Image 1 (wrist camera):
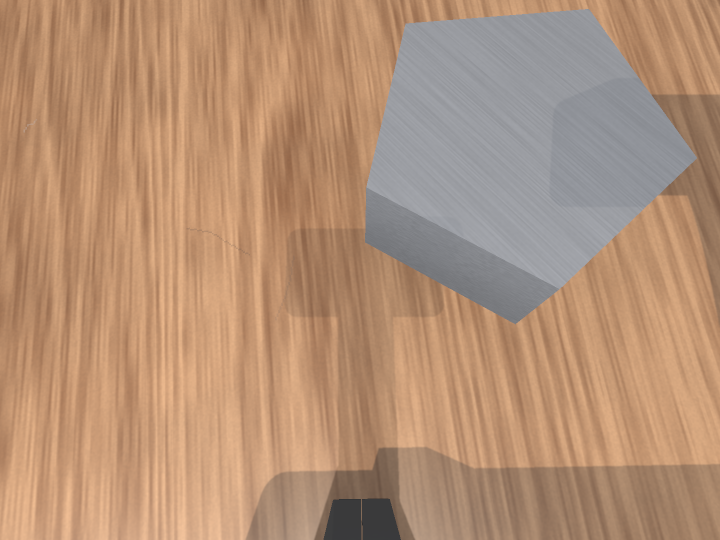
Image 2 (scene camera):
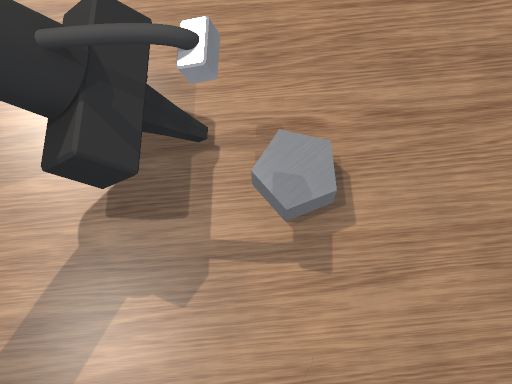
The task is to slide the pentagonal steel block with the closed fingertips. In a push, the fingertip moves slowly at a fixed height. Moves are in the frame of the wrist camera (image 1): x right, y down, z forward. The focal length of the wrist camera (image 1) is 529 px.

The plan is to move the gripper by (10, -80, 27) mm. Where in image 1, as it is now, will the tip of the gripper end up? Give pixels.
(400, 166)

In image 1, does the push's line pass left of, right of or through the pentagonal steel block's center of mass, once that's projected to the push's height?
Left of it

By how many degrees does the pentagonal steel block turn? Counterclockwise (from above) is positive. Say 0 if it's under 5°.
-26

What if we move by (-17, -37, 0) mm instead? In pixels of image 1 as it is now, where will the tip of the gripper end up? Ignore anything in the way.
(280, 340)

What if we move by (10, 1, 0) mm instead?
(408, 518)

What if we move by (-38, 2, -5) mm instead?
(177, 534)
